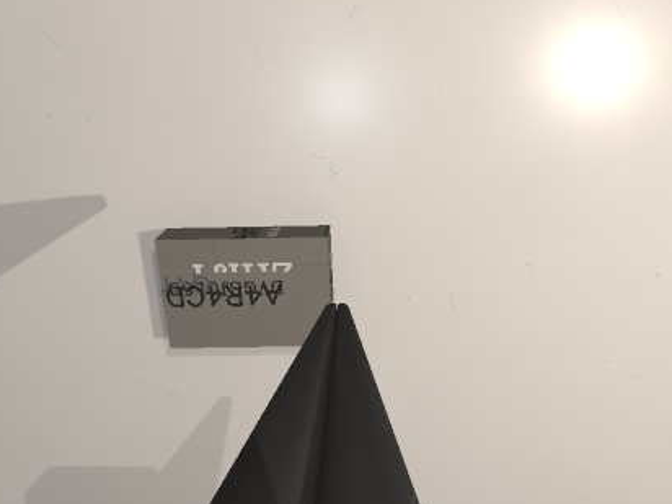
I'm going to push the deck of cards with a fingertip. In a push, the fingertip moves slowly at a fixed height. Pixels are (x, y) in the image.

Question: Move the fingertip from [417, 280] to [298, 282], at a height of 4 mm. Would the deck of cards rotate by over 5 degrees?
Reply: No
